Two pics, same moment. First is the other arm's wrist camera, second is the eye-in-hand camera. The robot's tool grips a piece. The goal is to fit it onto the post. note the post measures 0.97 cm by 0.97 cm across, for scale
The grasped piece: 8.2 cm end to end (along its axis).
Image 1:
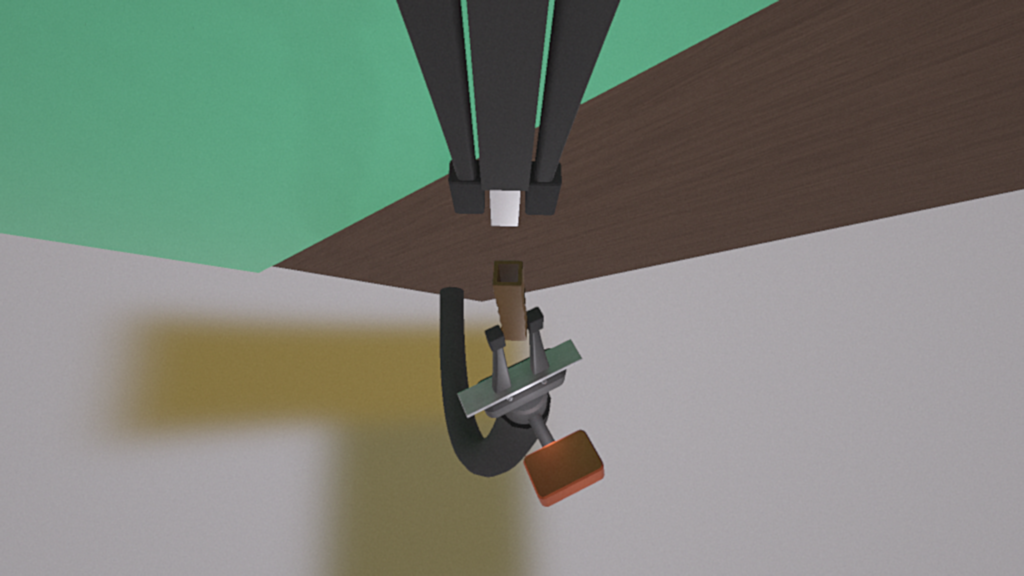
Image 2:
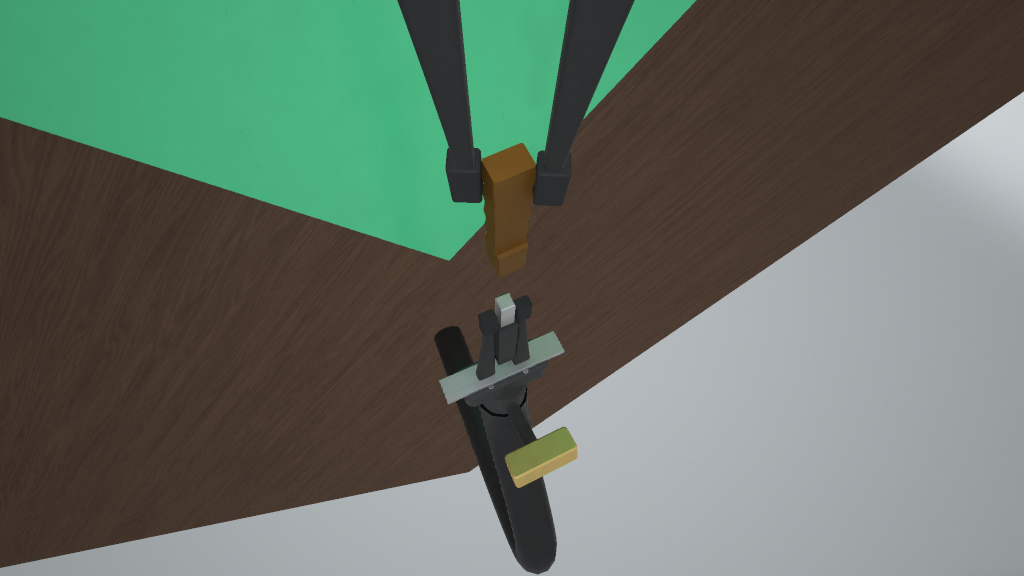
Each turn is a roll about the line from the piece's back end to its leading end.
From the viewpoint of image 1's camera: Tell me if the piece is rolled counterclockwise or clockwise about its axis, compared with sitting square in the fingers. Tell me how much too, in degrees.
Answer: Clockwise, 28 degrees
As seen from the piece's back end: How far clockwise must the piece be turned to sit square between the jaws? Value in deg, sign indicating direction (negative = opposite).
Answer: 28
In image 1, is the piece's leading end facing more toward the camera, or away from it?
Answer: Toward
